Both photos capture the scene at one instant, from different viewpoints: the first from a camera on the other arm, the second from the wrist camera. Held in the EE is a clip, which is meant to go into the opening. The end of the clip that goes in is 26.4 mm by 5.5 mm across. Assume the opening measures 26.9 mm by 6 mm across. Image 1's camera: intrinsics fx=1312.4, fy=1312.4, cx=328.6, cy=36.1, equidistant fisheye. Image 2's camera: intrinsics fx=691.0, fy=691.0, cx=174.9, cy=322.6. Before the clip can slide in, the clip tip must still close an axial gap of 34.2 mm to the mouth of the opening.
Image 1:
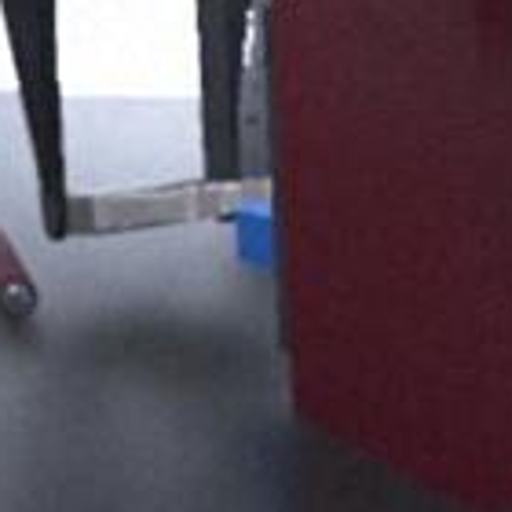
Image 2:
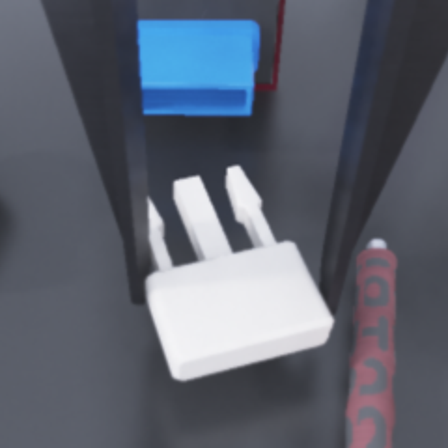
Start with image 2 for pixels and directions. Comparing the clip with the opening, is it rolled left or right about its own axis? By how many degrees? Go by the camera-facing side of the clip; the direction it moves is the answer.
0 deg
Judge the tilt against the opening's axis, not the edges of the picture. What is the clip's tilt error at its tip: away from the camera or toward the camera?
The tip is off by 6° toward the camera.
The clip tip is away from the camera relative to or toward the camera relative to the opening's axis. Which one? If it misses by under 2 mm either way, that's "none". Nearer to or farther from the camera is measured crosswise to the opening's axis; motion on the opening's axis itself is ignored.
none
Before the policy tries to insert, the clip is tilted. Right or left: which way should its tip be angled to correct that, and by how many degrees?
Right, 20 degrees
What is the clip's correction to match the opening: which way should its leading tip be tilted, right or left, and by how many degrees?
Right, 20 degrees
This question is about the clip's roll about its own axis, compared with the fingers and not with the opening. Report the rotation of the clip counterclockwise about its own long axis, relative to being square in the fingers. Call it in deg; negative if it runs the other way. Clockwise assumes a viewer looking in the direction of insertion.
-2
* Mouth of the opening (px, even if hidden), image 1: [316, 222]
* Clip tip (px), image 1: [233, 200]
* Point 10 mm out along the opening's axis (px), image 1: [290, 215]
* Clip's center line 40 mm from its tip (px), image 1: [107, 209]
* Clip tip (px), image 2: [186, 186]
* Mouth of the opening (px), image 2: [191, 99]
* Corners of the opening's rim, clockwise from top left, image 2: [136, 88], [247, 89], [246, 111], [138, 110]
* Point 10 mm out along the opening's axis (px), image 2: [190, 122]
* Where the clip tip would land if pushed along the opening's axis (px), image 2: [192, 99]
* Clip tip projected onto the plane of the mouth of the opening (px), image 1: [315, 222]
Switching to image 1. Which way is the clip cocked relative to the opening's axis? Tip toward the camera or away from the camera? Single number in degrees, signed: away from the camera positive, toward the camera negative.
16
